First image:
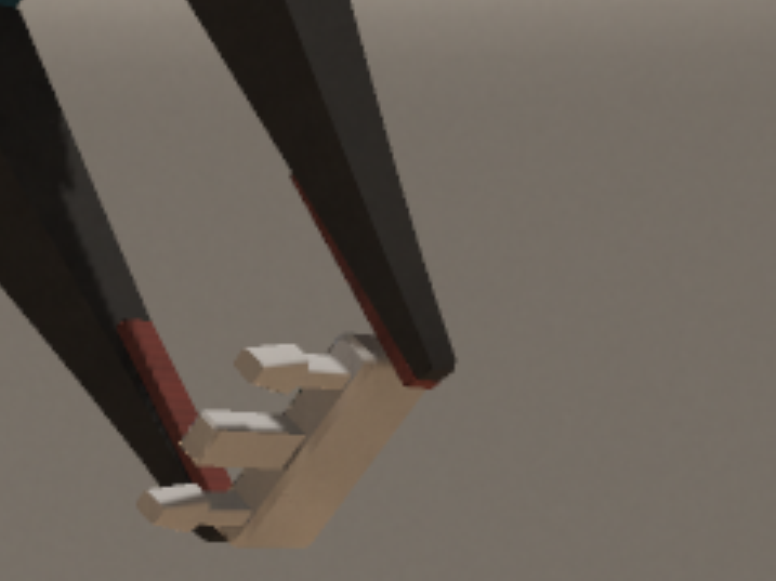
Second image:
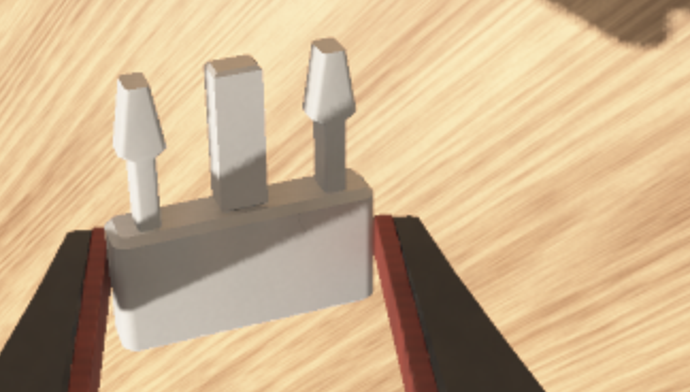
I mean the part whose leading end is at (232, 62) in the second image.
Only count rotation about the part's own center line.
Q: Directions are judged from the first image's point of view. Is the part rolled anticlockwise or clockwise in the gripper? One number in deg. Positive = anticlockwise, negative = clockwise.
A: 17

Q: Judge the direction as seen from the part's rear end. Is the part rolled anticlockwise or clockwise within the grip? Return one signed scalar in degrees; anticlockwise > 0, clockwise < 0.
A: -17

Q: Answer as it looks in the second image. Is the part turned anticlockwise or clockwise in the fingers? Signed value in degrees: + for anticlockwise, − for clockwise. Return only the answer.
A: 17
